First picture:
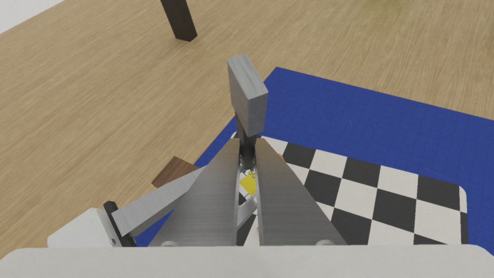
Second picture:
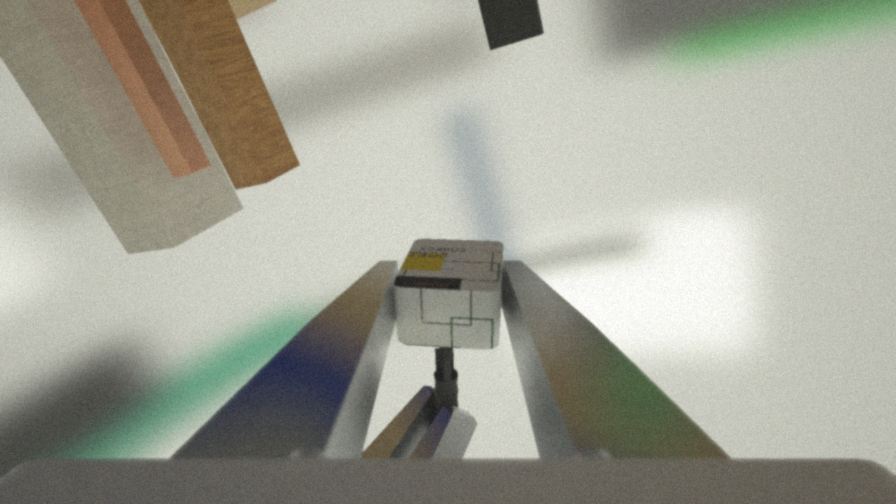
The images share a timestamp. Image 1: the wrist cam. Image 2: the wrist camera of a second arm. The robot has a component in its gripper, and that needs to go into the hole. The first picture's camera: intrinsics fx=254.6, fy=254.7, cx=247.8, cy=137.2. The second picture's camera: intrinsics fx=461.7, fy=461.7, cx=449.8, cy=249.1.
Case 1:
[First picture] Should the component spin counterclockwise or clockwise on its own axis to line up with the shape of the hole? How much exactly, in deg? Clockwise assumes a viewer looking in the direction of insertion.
Counterclockwise, 19 deg
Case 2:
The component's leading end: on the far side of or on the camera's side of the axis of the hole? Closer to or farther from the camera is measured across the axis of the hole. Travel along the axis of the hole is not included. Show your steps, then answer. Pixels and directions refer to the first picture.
The first picture: tip at [247, 168], hole at [239, 171]
The second picture: tip at [445, 352], hole at [461, 319]
Let g be the gap along the axis, d the offset away from the first picture's camera, and s the offset to the right in the first picture
s ≈ 5.8 mm
In the first picture it looks 1.4 mm out along the axis: 0.32 g + 0.95 d - 0.04 s = 1.4
In the second picture it looks 11.9 mm out along the axis: 0.84 g - 0.3 d - 0.45 s = 11.9
Solving: g = 16.0 mm, d = -3.7 mm
=> Camera's side
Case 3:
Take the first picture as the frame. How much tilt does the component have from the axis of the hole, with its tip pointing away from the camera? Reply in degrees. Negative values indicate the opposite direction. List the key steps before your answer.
If it were straight, the component would be seen about 19° from end-on
It's seen about 19° from end-on
Its tail end leans 19 - 19 = 0°
=> 0
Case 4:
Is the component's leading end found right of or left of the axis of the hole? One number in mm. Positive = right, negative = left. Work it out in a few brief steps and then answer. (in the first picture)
Tip at [247, 168], hole at [239, 171]
Gap along the axis ≈ 16.0 mm
Pushed straight in, it lands at [247, 175]
Its miss has a component of 7.7 px right
Scale that way ≈ 1.33 px/mm
Offset = 7.7 / 1.33 = 5.8 mm
=> +5.8
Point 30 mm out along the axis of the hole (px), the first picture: [237, 156]
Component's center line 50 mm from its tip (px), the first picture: [247, 136]
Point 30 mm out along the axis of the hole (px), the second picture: [462, 387]
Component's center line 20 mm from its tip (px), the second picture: [446, 394]
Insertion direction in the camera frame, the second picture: [-0.02, -0.91, -0.41]
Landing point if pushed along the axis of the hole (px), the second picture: [444, 315]
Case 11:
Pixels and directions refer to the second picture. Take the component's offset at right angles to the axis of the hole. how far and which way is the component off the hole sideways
6.2 mm left
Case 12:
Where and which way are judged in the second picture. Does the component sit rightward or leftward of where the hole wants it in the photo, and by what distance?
Leftward, 6.2 mm
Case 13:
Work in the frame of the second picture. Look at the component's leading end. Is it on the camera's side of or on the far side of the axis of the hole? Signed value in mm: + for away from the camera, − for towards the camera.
+3.0
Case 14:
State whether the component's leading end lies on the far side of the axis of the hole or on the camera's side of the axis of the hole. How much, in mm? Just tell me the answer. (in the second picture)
Far side, 3.0 mm
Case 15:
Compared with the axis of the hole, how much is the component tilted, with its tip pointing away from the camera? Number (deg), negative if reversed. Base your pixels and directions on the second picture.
0
